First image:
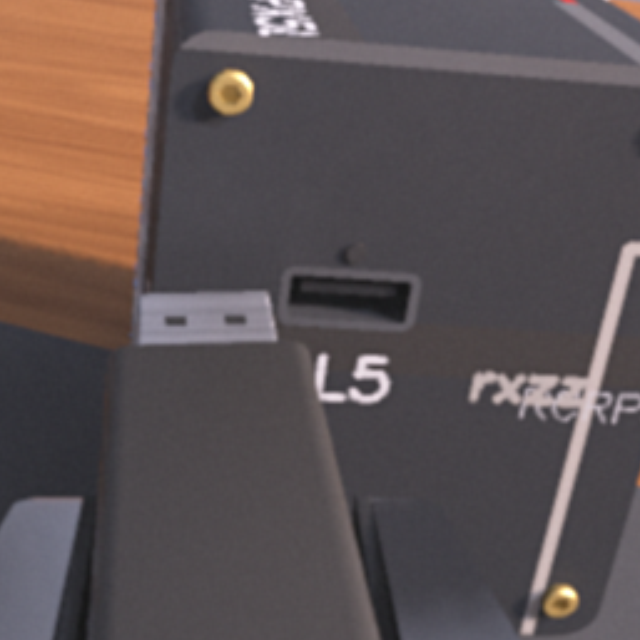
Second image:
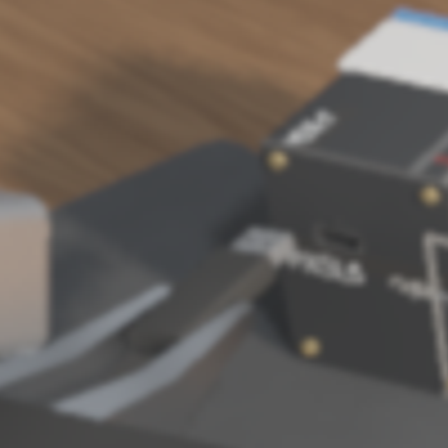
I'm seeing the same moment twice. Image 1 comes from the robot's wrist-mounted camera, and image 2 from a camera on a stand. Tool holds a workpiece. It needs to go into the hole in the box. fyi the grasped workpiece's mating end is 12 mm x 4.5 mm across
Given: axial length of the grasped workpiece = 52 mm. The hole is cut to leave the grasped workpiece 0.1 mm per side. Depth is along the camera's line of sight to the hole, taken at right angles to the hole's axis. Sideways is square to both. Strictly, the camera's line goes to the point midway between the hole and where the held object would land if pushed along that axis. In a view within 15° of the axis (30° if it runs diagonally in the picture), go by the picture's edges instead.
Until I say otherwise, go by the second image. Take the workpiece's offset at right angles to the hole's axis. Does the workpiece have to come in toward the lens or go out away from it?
in
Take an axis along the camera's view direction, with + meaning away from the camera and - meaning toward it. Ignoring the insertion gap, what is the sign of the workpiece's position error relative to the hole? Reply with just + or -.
+
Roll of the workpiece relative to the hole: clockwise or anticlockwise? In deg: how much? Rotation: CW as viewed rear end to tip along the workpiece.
Anticlockwise, 6°
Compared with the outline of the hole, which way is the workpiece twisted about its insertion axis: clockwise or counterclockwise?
It's twisted counterclockwise.
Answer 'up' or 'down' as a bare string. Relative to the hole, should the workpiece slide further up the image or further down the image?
down
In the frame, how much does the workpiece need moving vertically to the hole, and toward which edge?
11 mm, toward the bottom edge
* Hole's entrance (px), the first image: [348, 299]
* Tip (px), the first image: [203, 313]
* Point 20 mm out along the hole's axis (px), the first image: [384, 406]
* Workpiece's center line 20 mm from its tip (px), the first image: [213, 432]
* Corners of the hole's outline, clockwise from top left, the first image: [291, 273], [412, 281], [404, 324], [285, 316]
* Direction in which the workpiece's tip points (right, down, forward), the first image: [-0.06, -0.42, 0.90]
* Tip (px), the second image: [273, 238]
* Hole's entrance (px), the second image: [337, 240]
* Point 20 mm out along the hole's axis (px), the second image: [295, 280]
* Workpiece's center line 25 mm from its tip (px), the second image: [218, 288]
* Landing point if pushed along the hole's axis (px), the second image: [287, 225]
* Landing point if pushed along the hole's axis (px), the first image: [200, 283]
